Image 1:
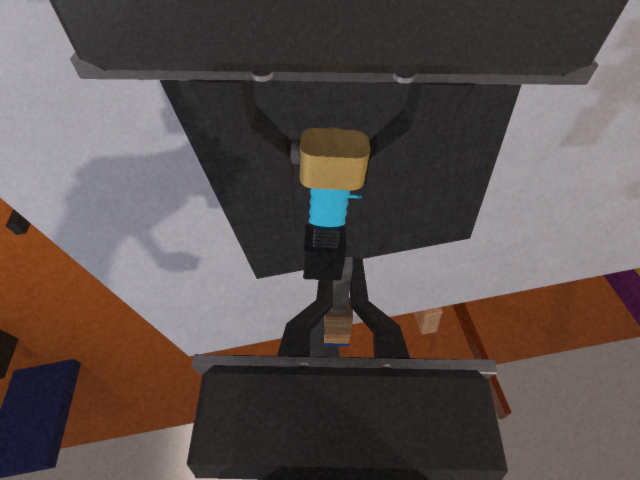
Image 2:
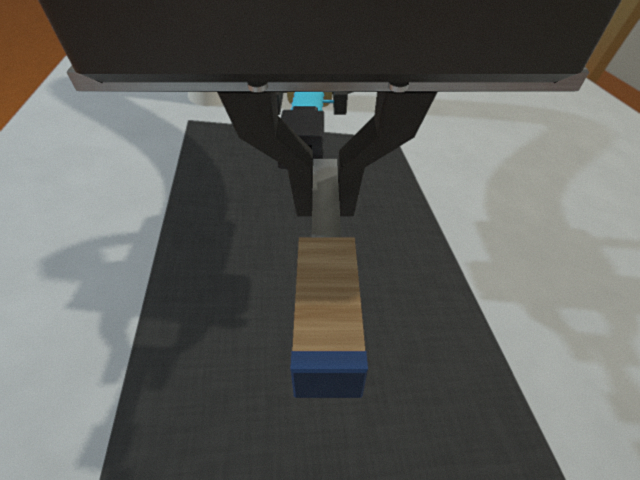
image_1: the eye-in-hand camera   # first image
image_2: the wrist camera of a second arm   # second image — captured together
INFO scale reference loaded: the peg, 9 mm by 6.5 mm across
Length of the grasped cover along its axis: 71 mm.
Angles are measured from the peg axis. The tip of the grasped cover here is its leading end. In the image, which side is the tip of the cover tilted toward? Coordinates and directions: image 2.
Left
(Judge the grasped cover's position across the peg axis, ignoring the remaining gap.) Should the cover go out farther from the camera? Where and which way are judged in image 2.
Yes
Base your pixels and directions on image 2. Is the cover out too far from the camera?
No
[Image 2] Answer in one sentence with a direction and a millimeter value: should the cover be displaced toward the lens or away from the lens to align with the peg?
It should be displaced 4 mm away from the lens.
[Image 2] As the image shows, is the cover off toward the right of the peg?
No
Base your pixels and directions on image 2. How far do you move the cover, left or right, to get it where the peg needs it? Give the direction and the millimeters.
10 mm right
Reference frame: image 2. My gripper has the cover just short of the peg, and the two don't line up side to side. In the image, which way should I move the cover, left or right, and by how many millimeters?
Right, 10 mm
